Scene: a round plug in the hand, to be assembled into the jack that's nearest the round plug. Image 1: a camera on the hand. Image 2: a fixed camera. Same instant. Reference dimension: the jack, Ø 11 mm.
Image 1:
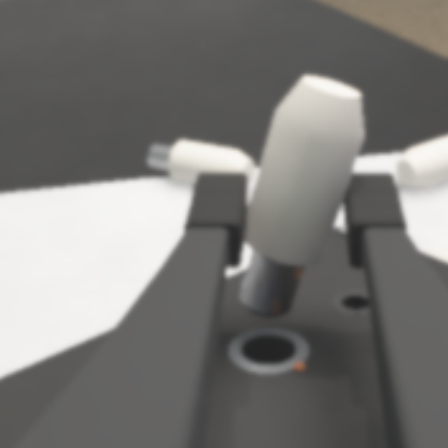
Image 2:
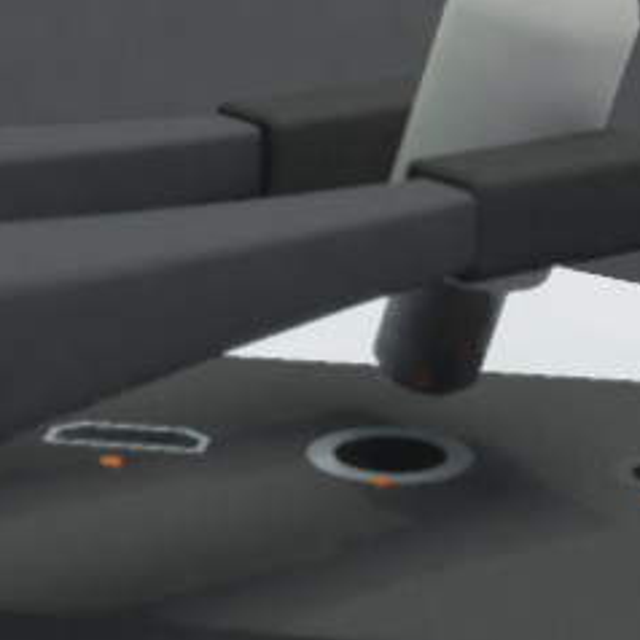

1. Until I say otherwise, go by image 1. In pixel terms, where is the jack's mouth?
(268, 350)
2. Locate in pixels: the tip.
(263, 308)
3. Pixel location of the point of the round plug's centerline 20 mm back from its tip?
(291, 216)
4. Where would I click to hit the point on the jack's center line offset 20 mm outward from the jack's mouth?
(267, 260)
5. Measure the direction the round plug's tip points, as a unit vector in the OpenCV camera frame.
[-0.28, 0.91, 0.29]
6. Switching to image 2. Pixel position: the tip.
(420, 375)
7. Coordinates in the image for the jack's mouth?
(390, 455)
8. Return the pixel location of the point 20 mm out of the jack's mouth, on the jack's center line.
(398, 253)
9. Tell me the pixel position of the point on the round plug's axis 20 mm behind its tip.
(483, 190)
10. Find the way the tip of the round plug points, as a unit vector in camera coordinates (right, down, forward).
[-0.20, 0.82, 0.53]
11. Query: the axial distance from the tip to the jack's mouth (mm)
7
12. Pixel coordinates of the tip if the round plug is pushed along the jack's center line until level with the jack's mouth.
(417, 443)
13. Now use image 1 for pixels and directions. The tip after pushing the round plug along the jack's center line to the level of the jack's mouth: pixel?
(263, 338)
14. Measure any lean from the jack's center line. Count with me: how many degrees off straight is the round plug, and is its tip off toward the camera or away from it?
4 degrees, toward the camera.
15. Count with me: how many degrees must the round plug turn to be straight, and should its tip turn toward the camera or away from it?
4 degrees, away from the camera.
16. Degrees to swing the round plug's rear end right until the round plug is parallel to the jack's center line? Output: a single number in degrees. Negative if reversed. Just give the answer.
-16
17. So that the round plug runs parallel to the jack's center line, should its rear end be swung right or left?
Left
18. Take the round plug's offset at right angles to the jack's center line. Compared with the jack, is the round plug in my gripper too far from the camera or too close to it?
It's too far from the camera.
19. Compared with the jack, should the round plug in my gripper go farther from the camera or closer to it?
It should go closer to the camera.
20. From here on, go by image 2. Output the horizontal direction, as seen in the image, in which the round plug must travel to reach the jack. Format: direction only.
left
